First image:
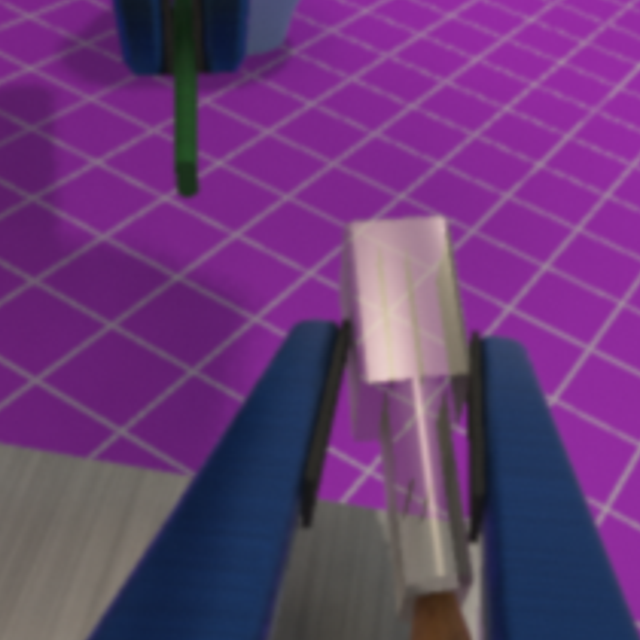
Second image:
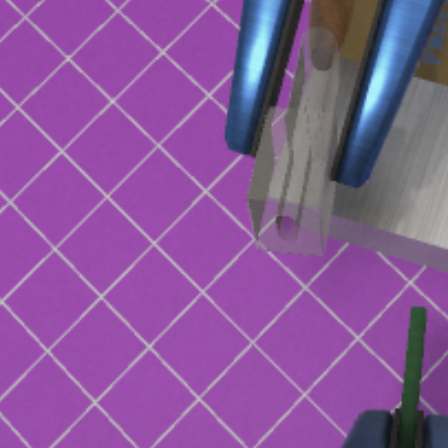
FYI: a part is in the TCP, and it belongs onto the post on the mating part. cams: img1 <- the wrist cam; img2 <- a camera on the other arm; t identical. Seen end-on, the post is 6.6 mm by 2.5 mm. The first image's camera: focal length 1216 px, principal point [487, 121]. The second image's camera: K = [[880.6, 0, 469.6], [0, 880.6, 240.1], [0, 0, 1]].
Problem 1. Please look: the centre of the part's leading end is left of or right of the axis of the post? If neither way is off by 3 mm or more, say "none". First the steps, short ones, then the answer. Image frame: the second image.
Leading end at [286, 228], post at [418, 314]
Gap along the axis ≈ 12.4 mm
Pushed straight on, it lands at [273, 300]
Its miss has a component of 145.6 px left
Scale that way ≈ 6.62 px/mm
Offset = 145.6 / 6.62 = 22.0 mm
Answer: Left
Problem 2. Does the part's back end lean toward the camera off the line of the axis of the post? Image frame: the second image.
No
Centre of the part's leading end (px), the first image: [391, 254]
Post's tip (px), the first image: [186, 179]
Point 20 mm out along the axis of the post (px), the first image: [187, 329]
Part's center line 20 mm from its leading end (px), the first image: [413, 425]
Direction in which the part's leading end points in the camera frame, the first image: [-0.15, -0.81, 0.57]
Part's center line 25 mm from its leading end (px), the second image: [310, 109]
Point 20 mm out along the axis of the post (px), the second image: [429, 201]
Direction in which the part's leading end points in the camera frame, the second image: [-0.05, 0.83, -0.55]
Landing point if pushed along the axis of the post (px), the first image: [379, 168]
